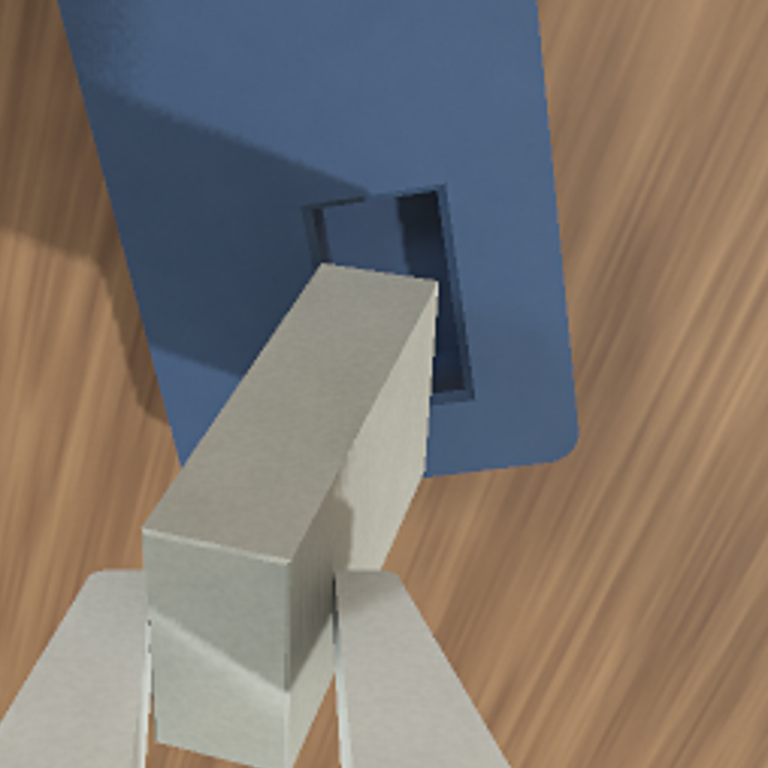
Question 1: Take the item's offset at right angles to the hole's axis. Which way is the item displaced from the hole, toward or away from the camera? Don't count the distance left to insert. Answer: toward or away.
away
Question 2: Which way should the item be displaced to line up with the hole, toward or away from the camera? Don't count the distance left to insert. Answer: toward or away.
toward
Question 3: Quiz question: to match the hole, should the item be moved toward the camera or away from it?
Toward it
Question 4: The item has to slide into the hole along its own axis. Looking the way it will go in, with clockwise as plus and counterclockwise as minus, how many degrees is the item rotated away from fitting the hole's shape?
+11.6°
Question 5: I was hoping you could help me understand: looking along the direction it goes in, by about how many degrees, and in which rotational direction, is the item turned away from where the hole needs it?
11.6° clockwise
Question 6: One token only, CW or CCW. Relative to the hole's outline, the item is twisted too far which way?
CW
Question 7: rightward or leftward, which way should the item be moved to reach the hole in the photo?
rightward
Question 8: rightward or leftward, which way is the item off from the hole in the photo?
leftward
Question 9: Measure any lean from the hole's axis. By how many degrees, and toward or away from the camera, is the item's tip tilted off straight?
2.2 degrees, toward the camera.
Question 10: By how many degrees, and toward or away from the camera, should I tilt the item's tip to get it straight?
2.2 degrees, away from the camera.
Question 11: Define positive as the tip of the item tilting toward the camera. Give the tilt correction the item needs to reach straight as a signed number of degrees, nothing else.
-2.2
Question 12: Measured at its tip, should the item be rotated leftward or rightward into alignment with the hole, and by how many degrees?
Leftward, 14.6°
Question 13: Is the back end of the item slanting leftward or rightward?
It slants leftward.
